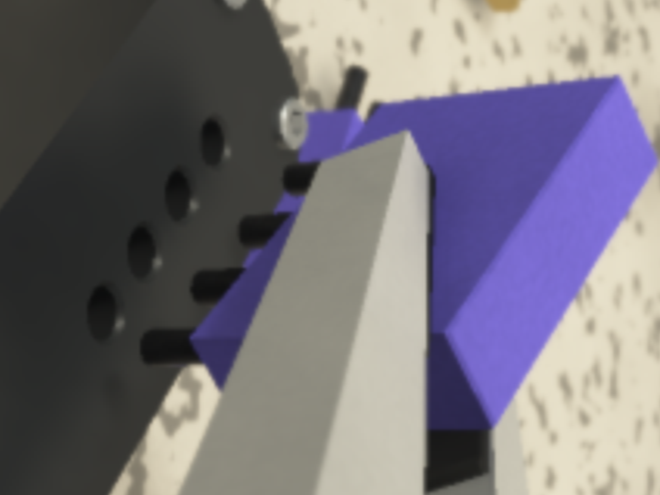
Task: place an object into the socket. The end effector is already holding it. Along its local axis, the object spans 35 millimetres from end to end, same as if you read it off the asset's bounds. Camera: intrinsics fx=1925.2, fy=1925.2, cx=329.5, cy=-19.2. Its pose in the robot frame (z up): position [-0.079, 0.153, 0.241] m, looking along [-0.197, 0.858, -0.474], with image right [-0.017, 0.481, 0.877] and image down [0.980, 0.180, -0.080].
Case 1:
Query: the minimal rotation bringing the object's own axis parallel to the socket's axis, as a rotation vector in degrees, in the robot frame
[-11, 1, 0]
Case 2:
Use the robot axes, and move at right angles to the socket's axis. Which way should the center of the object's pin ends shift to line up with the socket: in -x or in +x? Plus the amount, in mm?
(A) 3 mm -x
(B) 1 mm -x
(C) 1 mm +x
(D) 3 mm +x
A
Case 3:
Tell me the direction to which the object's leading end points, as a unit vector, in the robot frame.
[0.02, 0.19, -0.98]
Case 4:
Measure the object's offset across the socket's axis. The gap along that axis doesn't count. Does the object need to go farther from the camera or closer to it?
Farther from the camera, by 2 mm.
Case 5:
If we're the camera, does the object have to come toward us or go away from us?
away from us
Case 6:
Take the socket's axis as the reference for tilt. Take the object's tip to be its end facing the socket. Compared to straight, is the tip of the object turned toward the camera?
No
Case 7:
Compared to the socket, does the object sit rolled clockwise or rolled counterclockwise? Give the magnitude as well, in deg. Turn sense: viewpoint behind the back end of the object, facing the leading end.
clockwise, 4°
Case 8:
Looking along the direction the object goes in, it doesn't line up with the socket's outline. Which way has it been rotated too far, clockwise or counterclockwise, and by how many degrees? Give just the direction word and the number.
clockwise 4
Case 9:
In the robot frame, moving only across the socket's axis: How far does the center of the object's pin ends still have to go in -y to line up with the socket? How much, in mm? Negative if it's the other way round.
-2
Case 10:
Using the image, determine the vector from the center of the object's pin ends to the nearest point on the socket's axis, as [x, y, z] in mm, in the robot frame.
[-3.5, 1.8, 0.0]
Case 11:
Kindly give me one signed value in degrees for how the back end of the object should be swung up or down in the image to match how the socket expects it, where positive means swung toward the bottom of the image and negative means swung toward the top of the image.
+2°
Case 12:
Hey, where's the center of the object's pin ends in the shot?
(226, 259)
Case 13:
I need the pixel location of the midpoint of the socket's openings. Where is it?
(163, 223)
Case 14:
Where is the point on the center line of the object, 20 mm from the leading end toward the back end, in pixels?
(405, 249)
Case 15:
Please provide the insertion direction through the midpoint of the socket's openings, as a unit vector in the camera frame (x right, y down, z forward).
[-0.88, 0.08, 0.47]
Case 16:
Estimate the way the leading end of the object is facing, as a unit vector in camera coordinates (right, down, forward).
[-0.77, 0.13, 0.62]
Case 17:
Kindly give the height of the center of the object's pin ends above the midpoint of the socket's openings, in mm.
8 mm
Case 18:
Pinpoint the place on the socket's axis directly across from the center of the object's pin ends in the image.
(238, 221)
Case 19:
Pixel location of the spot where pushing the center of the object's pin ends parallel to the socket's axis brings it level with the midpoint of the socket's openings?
(151, 260)
